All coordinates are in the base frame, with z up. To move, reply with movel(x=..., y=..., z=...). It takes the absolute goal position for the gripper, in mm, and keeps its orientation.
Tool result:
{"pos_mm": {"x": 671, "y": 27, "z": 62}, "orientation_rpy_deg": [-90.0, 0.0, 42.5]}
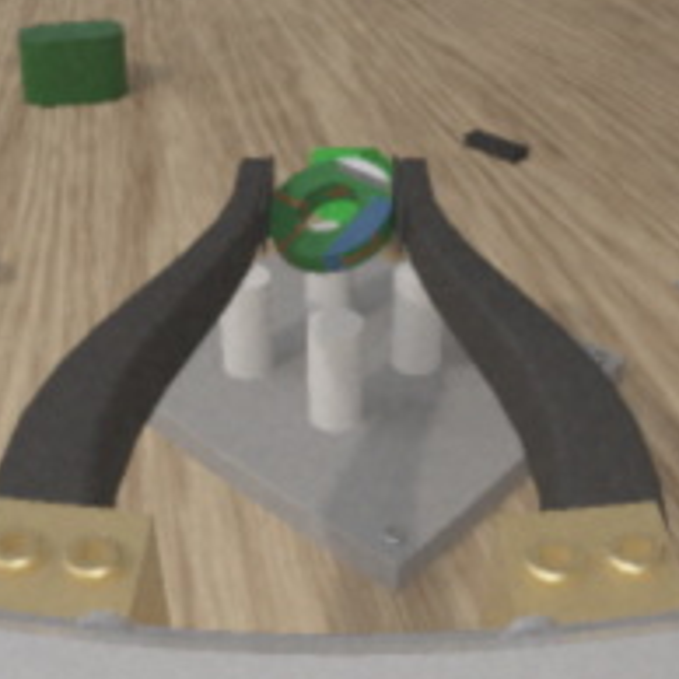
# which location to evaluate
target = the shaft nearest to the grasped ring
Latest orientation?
[-90.0, 0.0, 42.5]

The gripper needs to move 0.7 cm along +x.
movel(x=678, y=27, z=62)
